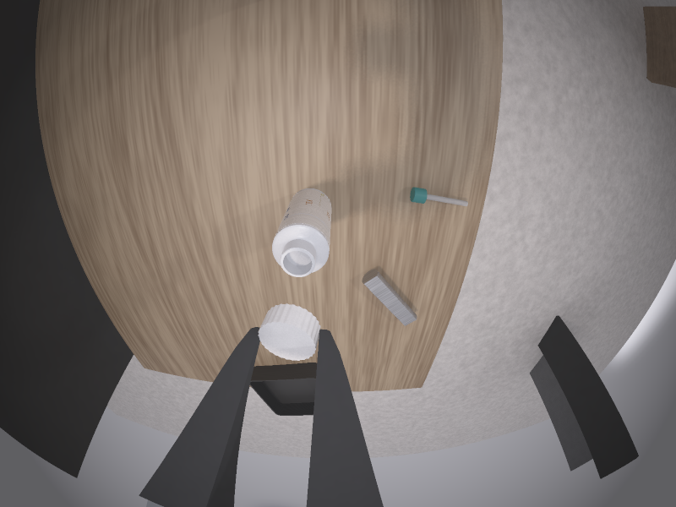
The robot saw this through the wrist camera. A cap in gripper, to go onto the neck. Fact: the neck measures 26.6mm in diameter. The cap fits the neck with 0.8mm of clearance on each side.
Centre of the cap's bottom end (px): [293, 324]
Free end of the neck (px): [297, 263]
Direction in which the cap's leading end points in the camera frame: [0.14, -0.52, 0.84]
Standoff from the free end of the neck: 58 mm
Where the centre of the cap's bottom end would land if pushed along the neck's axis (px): [303, 267]

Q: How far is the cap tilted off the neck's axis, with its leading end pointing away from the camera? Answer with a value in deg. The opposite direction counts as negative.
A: -2

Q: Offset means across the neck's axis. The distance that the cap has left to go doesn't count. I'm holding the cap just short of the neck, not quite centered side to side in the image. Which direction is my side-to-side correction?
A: Leftward.

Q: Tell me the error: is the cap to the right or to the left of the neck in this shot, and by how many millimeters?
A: To the right, 5 millimeters

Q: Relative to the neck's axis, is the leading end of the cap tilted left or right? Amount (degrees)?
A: Right, 8°

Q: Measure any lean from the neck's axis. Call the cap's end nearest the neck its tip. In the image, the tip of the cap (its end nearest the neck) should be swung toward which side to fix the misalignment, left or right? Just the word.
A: left

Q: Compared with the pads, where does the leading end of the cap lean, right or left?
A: Right

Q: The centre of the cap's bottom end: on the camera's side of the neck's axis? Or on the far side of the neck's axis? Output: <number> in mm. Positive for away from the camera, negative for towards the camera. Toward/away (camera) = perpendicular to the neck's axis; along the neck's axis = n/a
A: +3

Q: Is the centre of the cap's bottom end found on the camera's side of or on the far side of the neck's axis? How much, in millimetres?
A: Far side, 3 mm
